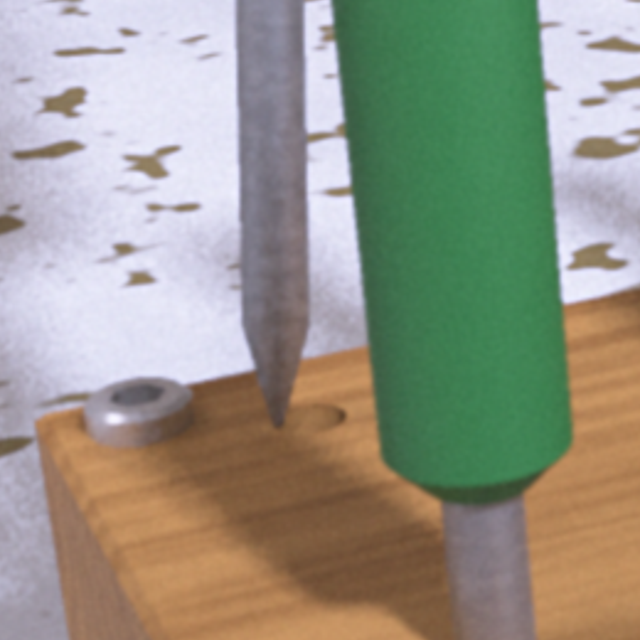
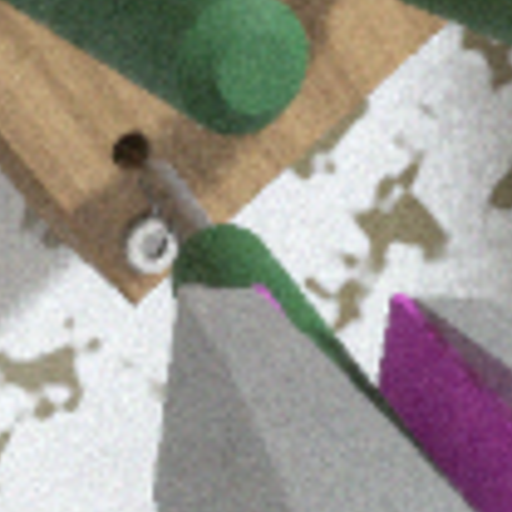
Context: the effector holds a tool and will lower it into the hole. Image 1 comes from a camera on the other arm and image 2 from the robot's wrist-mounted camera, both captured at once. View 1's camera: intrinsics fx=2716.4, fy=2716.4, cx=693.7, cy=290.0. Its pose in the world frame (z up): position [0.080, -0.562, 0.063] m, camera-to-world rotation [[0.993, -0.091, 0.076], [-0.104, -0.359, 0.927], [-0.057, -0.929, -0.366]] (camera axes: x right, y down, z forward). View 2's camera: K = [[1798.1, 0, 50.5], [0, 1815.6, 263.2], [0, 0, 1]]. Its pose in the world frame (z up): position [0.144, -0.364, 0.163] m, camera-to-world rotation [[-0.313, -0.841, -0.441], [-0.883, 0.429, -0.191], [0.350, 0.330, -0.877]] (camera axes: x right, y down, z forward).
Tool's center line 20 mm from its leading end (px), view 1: (271, 89)

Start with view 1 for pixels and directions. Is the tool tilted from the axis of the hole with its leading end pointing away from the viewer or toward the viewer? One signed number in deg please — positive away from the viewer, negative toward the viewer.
-11
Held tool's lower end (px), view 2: (146, 162)
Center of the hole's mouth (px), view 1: (309, 419)
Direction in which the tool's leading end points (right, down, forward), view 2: [-0.14, -0.34, 0.93]
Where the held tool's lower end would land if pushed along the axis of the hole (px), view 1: (278, 429)
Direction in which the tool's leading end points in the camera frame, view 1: [-0.01, 0.99, 0.17]
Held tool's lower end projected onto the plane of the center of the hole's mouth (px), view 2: (145, 162)
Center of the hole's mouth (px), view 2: (131, 151)
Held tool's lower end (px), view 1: (278, 425)
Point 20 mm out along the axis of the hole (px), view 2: (214, 210)
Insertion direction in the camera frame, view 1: [0.06, 0.93, 0.37]

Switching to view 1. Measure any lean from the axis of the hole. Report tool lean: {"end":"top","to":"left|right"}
{"end":"top","to":"right"}

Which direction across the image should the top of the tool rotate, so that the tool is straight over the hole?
Left
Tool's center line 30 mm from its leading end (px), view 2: (211, 259)
